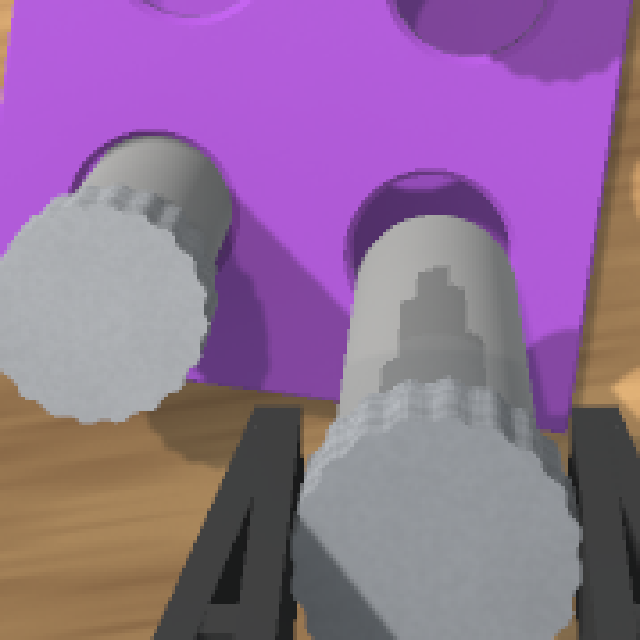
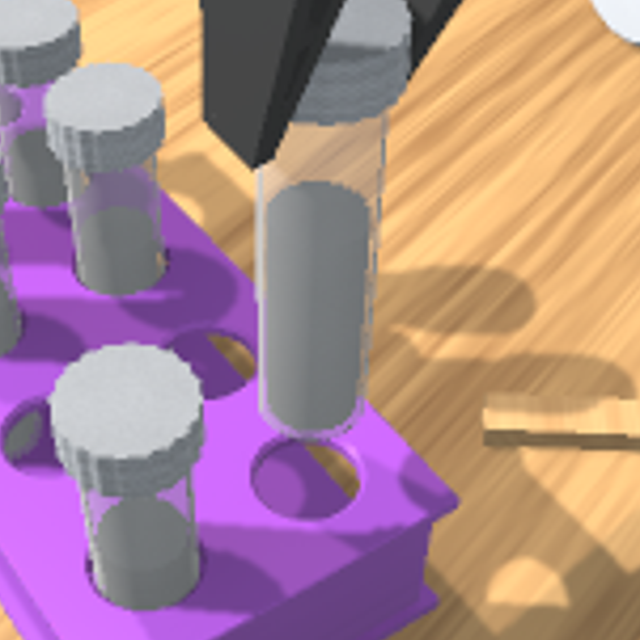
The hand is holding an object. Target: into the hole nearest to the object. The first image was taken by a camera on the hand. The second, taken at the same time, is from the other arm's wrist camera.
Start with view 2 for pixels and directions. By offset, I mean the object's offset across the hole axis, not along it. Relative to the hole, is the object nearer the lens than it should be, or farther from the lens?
Farther
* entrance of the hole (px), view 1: (430, 255)
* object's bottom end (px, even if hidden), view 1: (436, 291)
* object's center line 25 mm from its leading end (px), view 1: (436, 361)
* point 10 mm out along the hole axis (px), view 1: (430, 277)
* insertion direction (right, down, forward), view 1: [0.00, -0.08, 1.00]
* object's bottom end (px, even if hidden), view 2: (311, 403)
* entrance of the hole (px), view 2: (307, 474)
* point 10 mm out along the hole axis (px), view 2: (309, 438)
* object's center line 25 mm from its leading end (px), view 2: (315, 294)
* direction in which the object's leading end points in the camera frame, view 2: [0.04, 0.67, 0.74]
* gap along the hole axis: 18 mm
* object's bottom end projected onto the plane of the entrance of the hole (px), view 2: (308, 470)
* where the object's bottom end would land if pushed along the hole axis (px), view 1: (436, 250)
